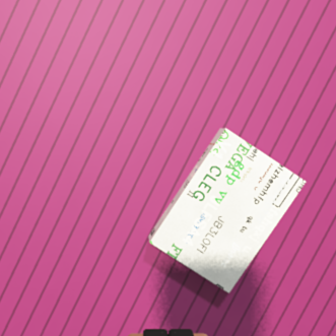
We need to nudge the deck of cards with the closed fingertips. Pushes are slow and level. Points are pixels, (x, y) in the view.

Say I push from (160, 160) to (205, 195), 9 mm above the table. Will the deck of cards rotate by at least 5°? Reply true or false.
false
